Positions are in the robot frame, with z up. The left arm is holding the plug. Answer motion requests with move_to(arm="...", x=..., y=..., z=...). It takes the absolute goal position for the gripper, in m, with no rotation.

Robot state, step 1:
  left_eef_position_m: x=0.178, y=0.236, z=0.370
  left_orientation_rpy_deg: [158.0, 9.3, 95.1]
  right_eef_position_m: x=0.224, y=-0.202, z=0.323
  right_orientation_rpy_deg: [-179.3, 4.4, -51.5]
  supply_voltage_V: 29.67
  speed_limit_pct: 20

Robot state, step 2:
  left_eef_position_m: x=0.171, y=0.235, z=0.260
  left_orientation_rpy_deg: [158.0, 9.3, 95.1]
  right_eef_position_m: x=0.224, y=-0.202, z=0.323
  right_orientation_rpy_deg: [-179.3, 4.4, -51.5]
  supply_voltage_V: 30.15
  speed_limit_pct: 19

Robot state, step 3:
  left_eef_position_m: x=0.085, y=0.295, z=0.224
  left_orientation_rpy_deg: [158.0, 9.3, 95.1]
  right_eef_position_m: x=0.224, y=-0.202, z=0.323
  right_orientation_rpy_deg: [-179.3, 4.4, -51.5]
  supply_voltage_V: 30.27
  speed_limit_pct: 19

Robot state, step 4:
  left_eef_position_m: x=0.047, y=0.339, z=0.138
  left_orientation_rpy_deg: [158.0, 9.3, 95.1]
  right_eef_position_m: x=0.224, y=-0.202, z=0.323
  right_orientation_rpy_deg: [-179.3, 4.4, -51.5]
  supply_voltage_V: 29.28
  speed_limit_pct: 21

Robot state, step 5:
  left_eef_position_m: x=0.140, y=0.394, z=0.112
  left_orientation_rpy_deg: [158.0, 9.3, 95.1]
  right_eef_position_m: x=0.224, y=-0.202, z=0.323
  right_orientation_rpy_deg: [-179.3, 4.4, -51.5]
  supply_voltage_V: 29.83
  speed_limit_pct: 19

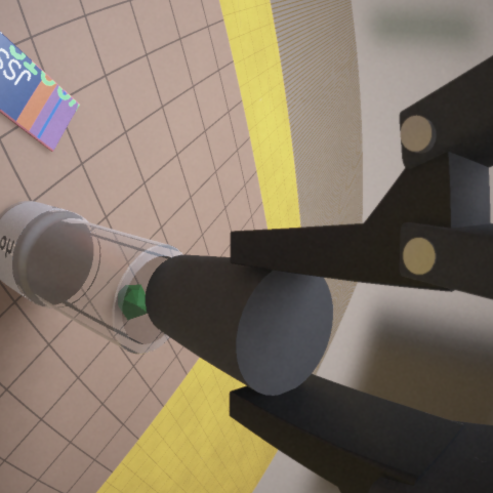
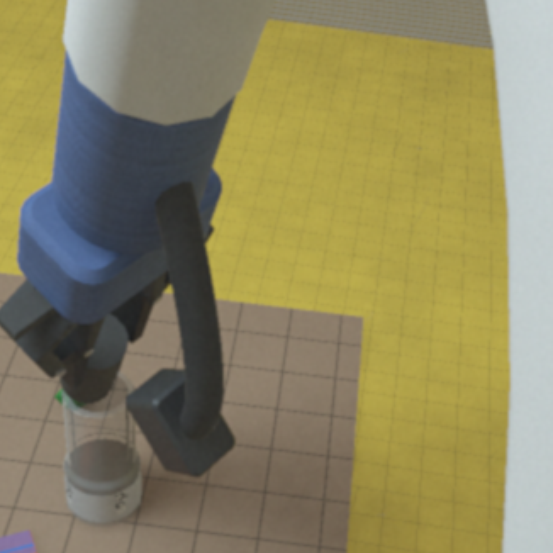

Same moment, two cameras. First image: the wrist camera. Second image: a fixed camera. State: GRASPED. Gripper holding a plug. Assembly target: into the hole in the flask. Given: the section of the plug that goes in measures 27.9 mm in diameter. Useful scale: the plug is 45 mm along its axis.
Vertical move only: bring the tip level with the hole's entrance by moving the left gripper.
move_to(arm="left", x=0.140, y=0.394, z=0.107)
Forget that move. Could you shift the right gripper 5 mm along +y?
move_to(arm="right", x=0.224, y=-0.197, z=0.323)
